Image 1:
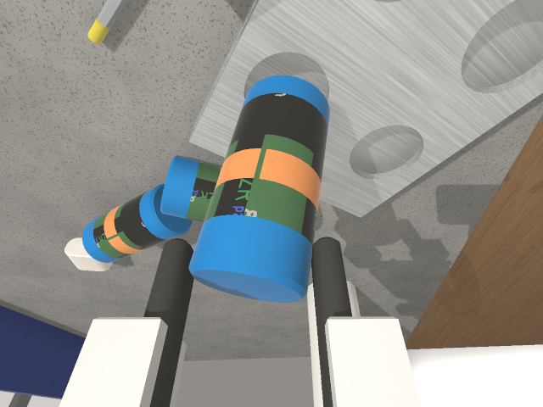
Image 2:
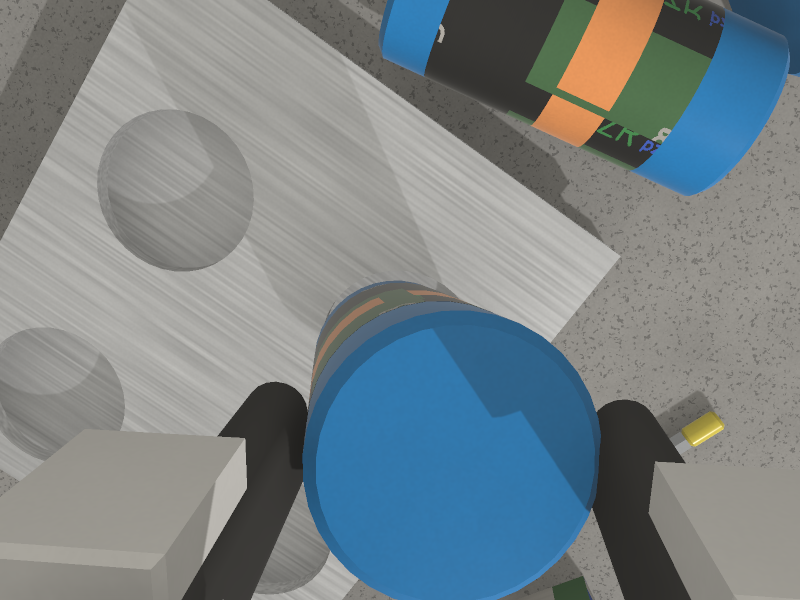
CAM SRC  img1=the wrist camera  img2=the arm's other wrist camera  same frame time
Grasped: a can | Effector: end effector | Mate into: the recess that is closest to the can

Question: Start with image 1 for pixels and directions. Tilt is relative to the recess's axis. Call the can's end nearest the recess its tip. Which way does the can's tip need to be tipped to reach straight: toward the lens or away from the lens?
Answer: Away from the lens, by 10°.
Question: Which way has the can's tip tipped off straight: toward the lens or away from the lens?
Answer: Toward the lens, by 10°.
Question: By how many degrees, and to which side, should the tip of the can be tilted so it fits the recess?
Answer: 11° to the left
